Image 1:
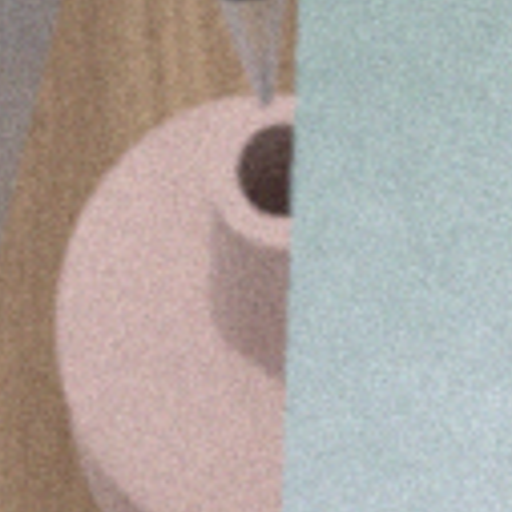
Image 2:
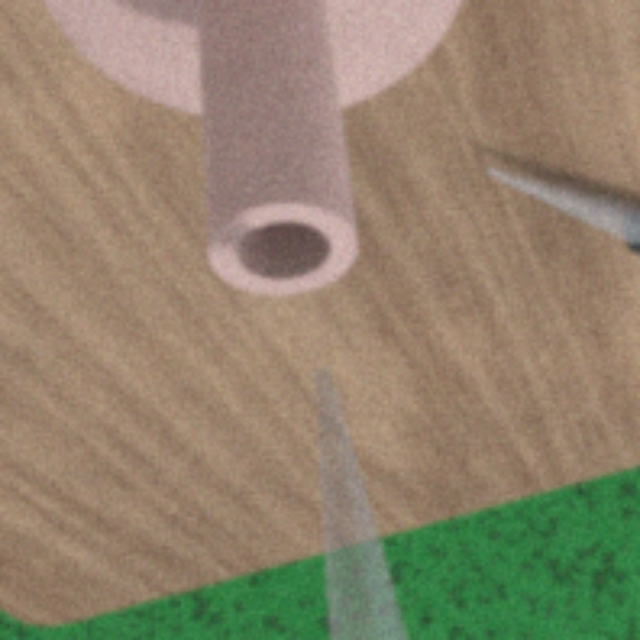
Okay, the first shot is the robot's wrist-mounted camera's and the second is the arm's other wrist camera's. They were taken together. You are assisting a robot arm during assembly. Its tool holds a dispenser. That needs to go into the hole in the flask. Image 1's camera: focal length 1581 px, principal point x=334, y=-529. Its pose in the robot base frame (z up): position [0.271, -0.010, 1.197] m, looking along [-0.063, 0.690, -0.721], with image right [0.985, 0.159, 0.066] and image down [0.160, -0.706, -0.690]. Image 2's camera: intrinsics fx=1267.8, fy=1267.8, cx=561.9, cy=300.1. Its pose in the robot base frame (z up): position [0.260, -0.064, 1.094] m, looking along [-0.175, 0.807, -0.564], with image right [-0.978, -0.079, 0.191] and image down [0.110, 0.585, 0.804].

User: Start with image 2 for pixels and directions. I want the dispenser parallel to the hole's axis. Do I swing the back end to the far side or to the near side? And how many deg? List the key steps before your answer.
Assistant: If it were straight, the dispenser would be seen about 57° from end-on
It's seen about 52° from end-on
Its back end leans 57 - 52 = 5° to the near side, so its tip points to the far side
So: 5 degrees to the far side
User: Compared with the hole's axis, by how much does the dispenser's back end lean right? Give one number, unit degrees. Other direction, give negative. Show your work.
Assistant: Tip at x=321, y=372
30 mm back along its center line: x=360, y=594
If it were straight, that would be at x=345, y=608
The difference has a component of 16.0 px right
At about 9.64 px/mm, that's 16.0 / 9.64 = 1.7 mm
Its back end leans asin(1.7 / 30) = 3° that way, so its tip points left
So: 3
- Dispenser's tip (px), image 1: x=264, y=99
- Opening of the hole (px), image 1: x=282, y=169
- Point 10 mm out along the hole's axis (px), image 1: x=286, y=139
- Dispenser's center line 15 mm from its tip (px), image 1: x=259, y=54
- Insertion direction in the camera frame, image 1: [-0.07, 0.69, 0.72]
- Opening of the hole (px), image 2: x=284, y=251
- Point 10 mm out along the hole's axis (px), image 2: x=289, y=315
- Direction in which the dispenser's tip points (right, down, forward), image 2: [-0.25, -0.74, 0.62]
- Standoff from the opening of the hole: 18.1 mm
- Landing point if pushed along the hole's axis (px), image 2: x=310, y=253
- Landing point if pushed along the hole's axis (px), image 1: x=259, y=157
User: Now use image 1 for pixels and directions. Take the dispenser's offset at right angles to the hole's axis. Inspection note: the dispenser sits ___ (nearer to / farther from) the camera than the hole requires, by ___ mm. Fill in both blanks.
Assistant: Farther from, 1.3 mm
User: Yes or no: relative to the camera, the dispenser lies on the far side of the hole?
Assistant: Yes
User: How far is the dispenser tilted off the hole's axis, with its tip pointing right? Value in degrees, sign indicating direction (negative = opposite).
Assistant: 4
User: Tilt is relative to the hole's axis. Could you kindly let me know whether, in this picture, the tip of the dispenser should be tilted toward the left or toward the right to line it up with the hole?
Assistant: The tip should be tilted toward the left.
